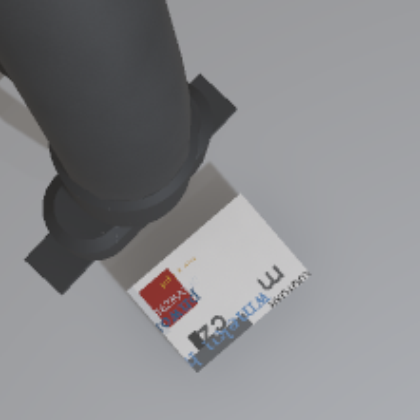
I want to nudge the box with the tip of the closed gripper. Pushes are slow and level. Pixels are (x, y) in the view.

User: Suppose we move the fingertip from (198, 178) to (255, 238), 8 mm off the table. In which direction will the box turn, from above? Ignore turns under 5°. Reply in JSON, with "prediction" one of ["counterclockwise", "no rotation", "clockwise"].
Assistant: {"prediction": "clockwise"}
